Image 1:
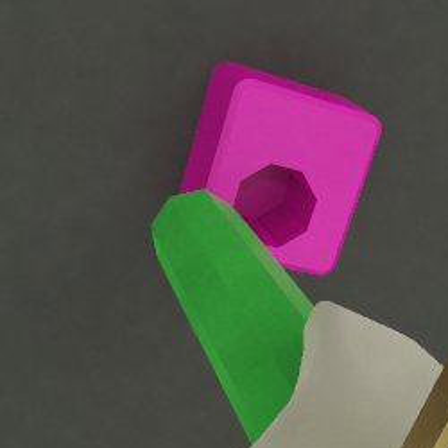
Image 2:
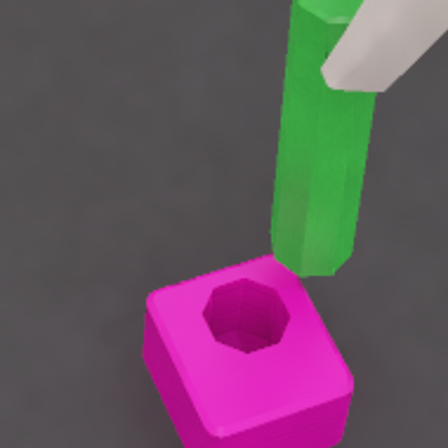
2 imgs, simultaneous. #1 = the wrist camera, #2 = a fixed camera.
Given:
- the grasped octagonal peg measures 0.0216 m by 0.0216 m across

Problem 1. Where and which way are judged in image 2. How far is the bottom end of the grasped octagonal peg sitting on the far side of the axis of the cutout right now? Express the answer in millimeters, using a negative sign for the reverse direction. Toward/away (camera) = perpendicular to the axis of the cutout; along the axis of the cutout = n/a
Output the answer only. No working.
20

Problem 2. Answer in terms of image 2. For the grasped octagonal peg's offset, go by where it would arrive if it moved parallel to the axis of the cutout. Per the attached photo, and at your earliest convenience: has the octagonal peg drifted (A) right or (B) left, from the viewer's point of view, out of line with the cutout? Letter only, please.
A

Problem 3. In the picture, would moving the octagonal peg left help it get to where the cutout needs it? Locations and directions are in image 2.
Yes

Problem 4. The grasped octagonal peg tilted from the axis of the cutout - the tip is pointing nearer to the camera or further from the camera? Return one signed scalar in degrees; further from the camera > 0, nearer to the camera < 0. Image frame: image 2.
1

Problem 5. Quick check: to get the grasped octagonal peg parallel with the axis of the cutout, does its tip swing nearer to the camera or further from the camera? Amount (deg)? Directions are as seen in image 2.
nearer, 1°

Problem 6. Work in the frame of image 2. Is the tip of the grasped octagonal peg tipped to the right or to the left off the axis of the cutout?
right
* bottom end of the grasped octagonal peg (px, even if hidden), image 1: (194, 230)
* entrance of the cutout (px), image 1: (274, 206)
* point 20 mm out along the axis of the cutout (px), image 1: (294, 230)
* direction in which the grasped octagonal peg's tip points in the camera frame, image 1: [-0.37, -0.42, 0.83]
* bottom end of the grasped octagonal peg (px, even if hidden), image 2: (310, 245)
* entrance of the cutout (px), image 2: (246, 315)
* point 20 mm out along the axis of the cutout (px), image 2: (252, 273)
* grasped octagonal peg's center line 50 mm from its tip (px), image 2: (323, 135)
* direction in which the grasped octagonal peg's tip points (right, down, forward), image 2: [0.01, 0.68, 0.73]
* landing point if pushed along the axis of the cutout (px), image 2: (306, 266)
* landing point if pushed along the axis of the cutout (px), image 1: (187, 218)

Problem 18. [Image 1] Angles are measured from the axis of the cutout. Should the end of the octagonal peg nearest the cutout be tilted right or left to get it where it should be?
right
